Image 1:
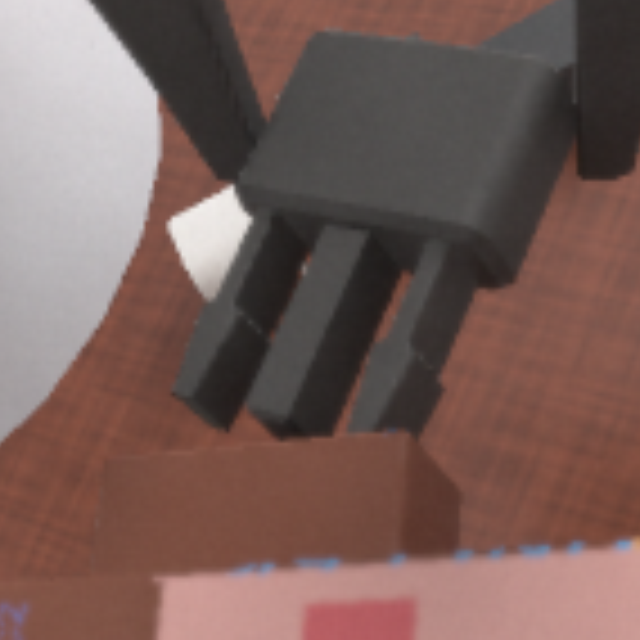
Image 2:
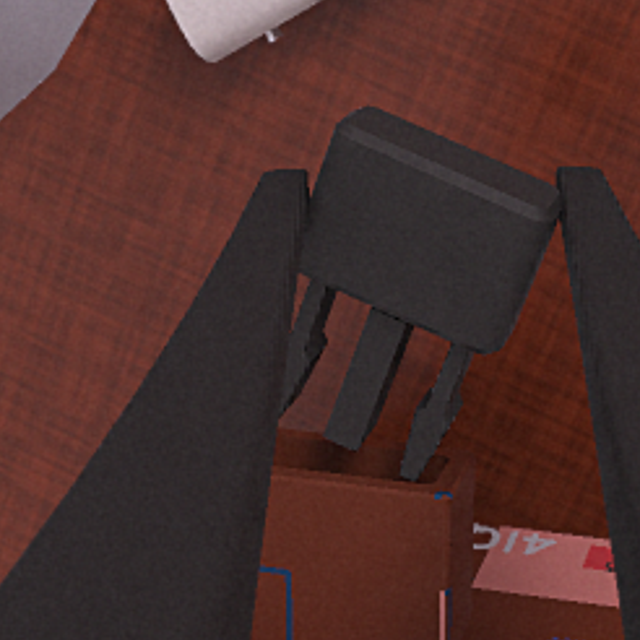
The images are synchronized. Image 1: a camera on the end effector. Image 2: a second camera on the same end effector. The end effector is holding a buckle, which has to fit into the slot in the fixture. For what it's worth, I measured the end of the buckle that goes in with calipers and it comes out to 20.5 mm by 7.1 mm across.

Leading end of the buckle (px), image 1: (283, 434)
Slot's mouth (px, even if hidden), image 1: (282, 473)
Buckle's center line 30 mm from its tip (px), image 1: (426, 113)
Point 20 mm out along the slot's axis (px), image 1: (306, 248)
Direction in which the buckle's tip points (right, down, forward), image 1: [-0.34, 0.91, -0.25]
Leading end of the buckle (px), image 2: (348, 433)
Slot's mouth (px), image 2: (350, 459)
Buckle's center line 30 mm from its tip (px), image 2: (439, 195)
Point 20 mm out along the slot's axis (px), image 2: (350, 289)
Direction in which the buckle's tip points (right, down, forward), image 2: [-0.34, 0.86, 0.37]
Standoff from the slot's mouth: 3.2 mm
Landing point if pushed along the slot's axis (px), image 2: (348, 459)
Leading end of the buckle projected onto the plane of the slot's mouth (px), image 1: (279, 472)
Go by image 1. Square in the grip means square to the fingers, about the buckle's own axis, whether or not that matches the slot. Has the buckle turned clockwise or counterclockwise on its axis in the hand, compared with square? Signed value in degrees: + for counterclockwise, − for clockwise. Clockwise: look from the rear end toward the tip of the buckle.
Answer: -17
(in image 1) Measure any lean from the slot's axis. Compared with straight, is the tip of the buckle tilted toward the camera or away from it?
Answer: The tip is tilted 9° away from the camera.
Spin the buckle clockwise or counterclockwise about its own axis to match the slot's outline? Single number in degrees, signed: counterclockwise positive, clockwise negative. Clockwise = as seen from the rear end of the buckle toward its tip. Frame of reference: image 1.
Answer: 1
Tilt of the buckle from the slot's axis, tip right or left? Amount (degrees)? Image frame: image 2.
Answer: Left, 18°
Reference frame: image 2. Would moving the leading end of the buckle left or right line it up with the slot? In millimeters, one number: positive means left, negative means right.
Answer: -0.2
